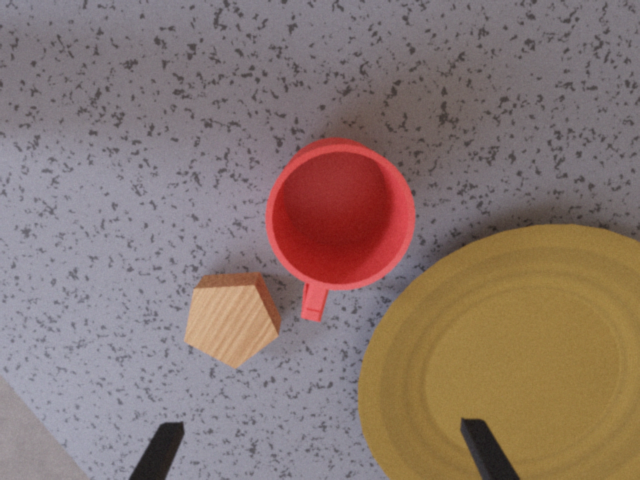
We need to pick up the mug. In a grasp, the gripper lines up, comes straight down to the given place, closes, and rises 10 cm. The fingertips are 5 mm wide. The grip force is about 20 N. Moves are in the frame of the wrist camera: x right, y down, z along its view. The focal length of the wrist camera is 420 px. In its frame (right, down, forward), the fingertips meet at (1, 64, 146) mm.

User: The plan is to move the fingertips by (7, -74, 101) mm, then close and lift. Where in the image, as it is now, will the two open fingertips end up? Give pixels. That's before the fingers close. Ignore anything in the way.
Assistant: (251, 224) and (414, 222)

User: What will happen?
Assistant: It's held firmly, and lifts cleanly.

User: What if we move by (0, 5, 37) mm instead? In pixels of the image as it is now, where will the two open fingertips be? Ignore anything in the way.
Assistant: (211, 400) and (432, 398)

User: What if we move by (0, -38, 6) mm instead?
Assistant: (189, 314) and (454, 311)

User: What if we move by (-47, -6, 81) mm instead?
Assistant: (145, 349) and (322, 347)

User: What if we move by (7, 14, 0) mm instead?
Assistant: (203, 466) and (479, 463)

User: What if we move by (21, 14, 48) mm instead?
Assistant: (264, 411) and (471, 409)

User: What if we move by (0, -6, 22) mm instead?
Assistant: (201, 386) and (442, 384)

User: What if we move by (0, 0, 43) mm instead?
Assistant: (215, 384) and (428, 382)
